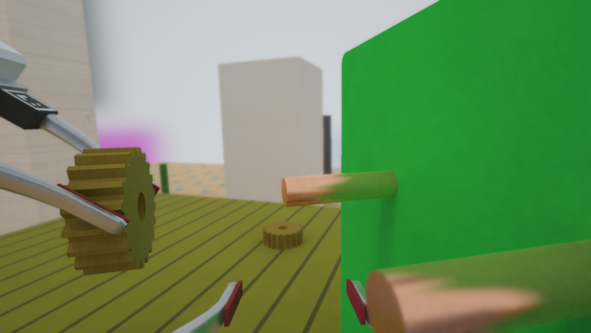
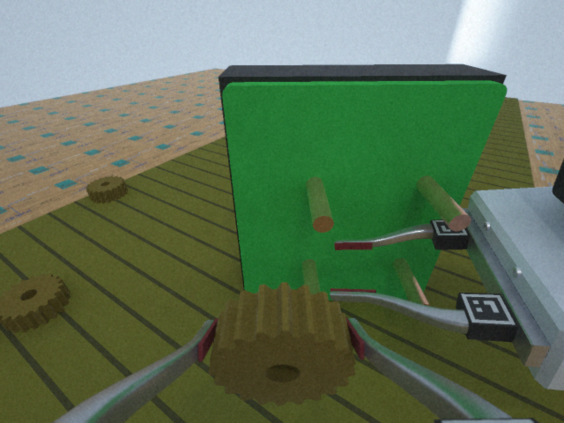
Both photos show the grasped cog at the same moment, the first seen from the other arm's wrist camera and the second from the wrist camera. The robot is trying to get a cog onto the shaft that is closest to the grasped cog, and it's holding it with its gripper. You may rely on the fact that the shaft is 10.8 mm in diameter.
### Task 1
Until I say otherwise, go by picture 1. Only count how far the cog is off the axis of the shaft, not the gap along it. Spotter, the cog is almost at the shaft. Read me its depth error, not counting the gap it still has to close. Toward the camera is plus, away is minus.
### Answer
-23.0 mm
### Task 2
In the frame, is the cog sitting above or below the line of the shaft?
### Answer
Below
